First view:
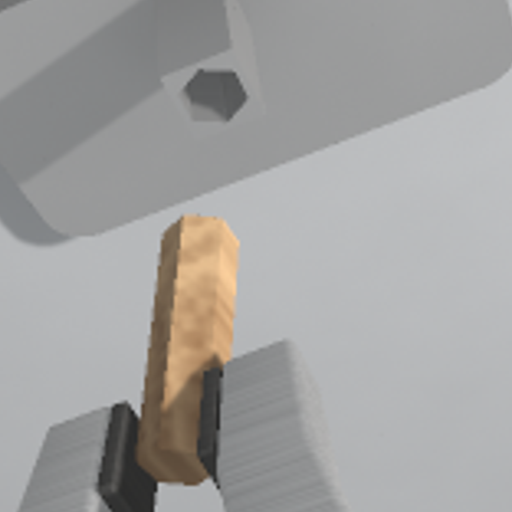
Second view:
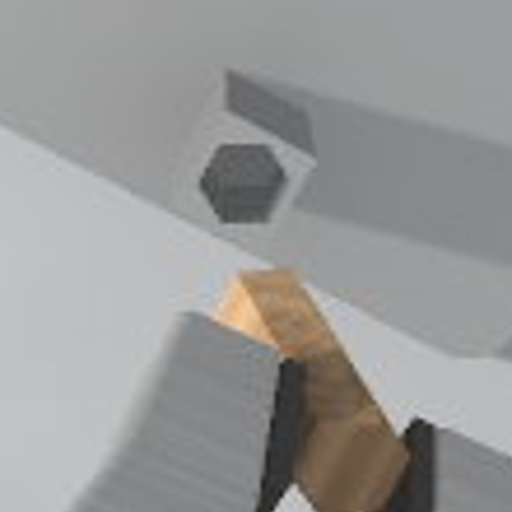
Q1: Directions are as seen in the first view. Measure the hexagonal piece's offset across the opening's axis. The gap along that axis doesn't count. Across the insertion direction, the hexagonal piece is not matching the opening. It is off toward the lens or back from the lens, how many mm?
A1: Toward the lens, 2 mm.
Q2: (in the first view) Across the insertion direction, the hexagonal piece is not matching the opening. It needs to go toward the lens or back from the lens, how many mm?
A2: Back from the lens, 2 mm.
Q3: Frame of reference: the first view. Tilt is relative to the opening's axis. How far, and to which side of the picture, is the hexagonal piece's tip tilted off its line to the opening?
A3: 9° to the right
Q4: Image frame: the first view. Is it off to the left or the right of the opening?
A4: left
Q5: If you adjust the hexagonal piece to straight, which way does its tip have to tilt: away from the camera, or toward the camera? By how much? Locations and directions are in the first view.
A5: Away from the camera, 6 degrees
